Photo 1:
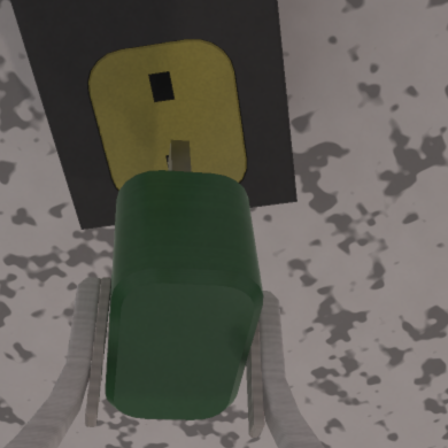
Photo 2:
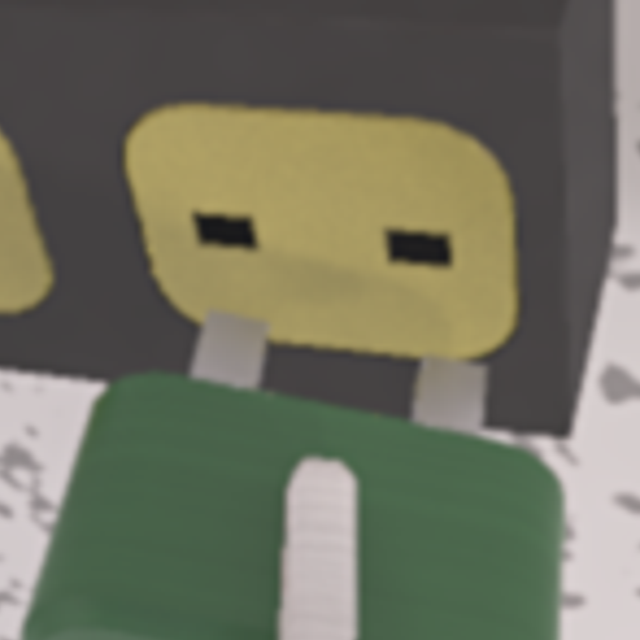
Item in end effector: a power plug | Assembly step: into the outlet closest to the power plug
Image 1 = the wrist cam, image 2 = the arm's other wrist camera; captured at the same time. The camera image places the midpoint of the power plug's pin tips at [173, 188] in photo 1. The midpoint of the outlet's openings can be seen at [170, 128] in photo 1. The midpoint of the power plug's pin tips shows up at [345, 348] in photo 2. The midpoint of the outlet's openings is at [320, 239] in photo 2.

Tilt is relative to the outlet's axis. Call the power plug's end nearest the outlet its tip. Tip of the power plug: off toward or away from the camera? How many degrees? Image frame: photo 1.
Toward, 8°

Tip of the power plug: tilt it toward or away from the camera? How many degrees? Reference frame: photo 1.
Away, 8°

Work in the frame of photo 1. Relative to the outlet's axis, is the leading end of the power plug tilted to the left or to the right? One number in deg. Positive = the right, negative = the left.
-3

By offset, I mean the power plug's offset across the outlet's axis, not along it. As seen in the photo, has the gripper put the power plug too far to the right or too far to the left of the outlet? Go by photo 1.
It has put it too far to the right.

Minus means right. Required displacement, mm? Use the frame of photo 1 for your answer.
1.6 mm

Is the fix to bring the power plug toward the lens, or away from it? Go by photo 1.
Toward the lens, 6.9 mm.

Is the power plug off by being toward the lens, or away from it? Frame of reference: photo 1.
Away from the lens, 6.9 mm.

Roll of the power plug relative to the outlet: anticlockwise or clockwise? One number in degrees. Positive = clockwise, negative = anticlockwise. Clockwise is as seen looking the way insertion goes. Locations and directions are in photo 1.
16

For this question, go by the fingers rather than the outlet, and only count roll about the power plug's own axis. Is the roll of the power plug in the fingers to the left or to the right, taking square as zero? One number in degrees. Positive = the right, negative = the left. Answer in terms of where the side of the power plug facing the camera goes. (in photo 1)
0
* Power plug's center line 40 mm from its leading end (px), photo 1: [178, 331]
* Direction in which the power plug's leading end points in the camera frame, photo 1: [-0.03, -0.66, 0.75]
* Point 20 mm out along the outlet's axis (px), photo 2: [266, 370]
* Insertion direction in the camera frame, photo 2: [0.28, -0.70, 0.65]
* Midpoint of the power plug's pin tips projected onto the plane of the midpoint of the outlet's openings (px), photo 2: [383, 245]
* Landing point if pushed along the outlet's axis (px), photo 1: [175, 153]
